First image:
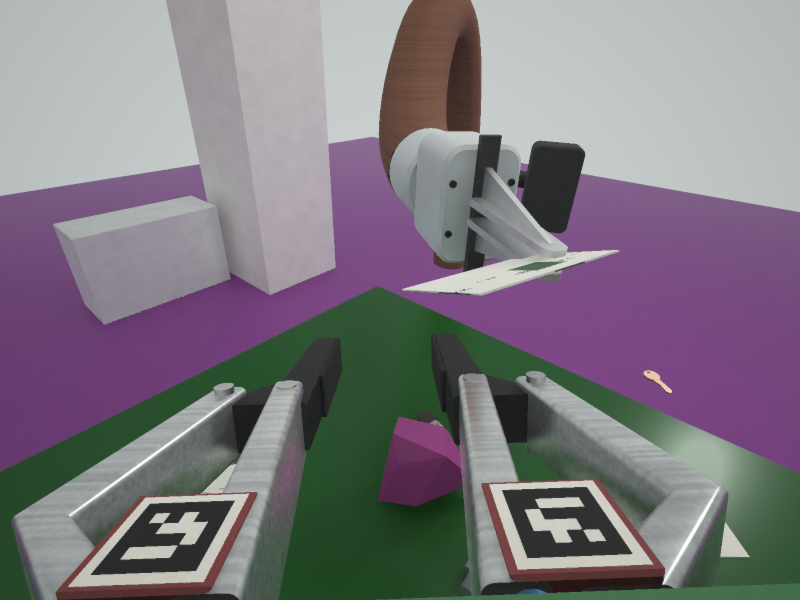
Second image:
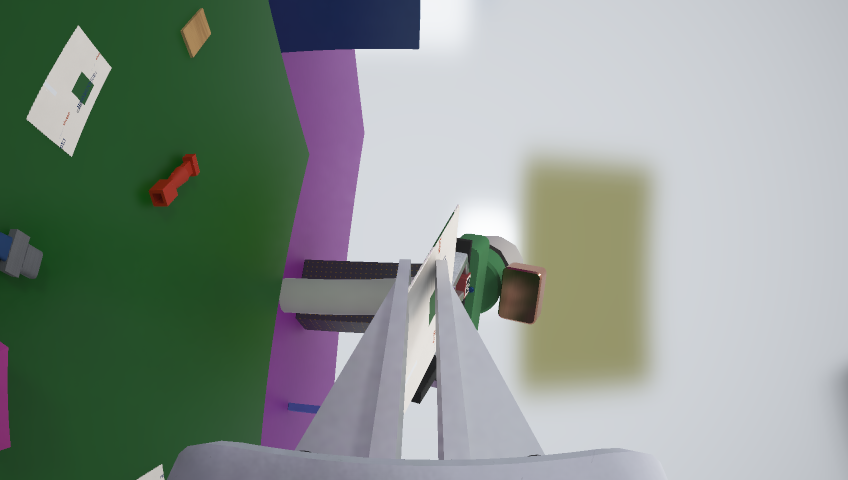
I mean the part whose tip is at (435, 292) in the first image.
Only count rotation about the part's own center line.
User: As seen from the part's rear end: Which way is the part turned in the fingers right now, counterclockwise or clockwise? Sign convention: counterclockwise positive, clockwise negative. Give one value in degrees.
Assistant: -23
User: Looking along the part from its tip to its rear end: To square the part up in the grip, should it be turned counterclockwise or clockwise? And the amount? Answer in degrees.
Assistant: 23 degrees clockwise
